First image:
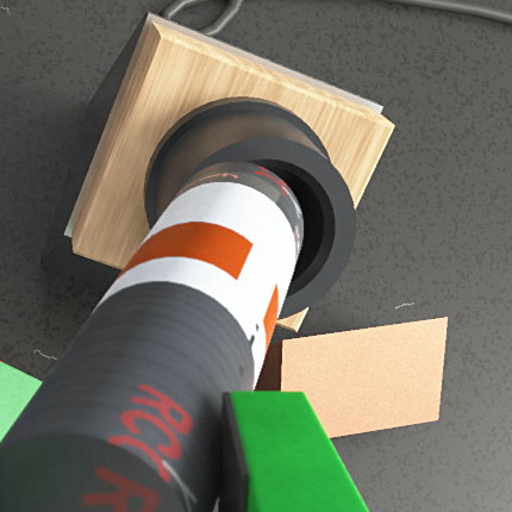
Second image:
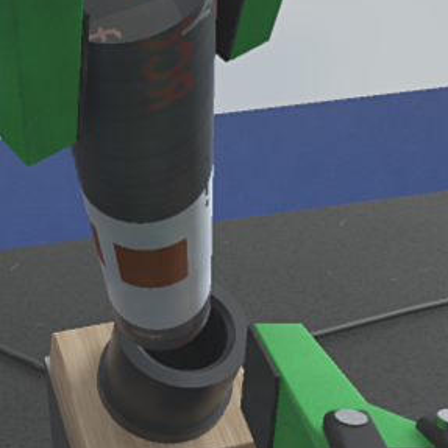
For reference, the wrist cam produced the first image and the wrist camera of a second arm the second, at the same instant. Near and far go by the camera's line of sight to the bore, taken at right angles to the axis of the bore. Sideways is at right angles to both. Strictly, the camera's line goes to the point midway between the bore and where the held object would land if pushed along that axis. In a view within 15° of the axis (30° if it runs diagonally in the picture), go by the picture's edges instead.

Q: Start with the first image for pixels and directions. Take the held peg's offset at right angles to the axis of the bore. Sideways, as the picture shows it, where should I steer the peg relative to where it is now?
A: Further right

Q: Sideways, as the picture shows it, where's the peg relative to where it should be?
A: Too far left

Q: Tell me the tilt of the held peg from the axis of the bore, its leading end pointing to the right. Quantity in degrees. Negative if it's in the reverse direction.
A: +15

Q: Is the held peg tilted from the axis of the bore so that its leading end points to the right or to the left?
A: Right

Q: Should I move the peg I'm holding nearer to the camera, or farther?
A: I should move it farther.
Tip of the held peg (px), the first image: (235, 228)
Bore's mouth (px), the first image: (261, 233)
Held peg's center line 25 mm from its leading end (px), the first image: (216, 266)
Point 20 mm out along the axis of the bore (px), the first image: (277, 261)
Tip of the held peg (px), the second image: (161, 305)
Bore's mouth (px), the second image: (183, 327)
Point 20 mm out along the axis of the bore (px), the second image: (196, 290)
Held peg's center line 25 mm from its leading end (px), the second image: (156, 268)
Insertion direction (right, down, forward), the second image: [-0.07, 0.52, 0.85]
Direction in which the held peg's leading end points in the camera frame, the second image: [0.16, 0.35, 0.92]
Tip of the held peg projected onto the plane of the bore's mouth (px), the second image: (154, 328)
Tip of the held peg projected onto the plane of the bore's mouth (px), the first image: (227, 212)

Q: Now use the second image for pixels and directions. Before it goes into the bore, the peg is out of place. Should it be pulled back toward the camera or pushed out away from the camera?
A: Pushed out
